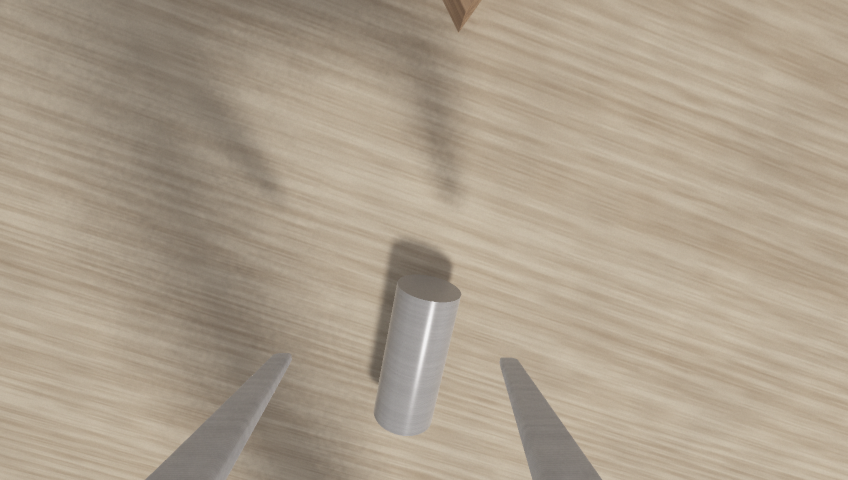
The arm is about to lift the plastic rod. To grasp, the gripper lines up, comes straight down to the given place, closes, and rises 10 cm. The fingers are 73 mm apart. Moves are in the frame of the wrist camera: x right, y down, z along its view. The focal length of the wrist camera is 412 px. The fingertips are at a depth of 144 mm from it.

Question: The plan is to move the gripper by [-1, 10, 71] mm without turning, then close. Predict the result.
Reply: It's held firmly, and lifts cleanly.

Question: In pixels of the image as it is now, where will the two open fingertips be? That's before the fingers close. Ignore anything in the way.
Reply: [332, 337] and [472, 340]

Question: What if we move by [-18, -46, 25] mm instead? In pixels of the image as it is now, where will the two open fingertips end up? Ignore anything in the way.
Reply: [268, 228] and [445, 231]

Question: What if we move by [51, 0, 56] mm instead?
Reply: [433, 324] and [583, 327]

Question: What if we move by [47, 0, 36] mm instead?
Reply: [425, 333] and [591, 336]

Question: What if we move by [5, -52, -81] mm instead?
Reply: [156, 168] and [631, 176]

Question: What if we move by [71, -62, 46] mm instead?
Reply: [476, 194] and [634, 197]

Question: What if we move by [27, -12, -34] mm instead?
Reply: [349, 349] and [622, 355]

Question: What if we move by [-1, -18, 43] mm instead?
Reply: [319, 289] and [479, 292]

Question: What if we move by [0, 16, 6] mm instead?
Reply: [296, 396] and [496, 400]
